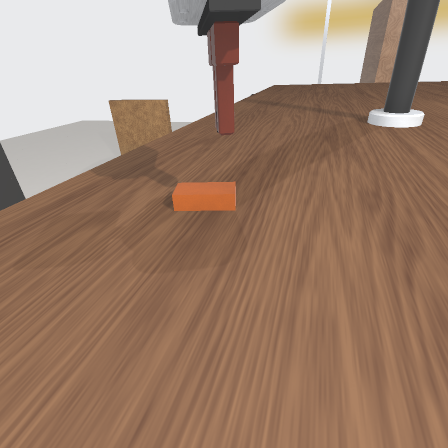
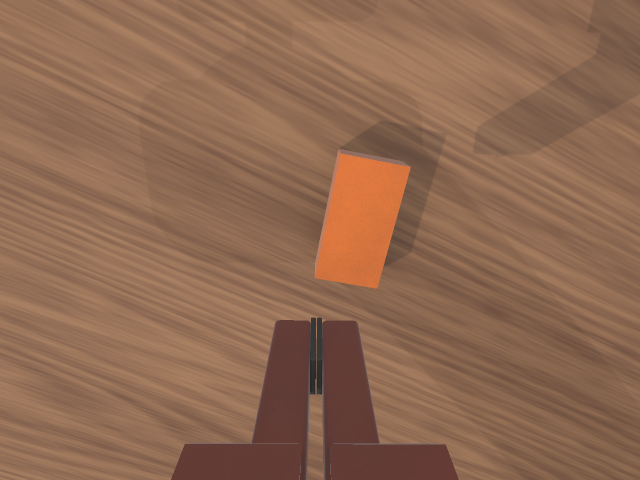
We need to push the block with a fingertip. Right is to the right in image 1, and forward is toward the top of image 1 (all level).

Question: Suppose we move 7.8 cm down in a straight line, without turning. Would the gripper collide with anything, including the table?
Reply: Yes
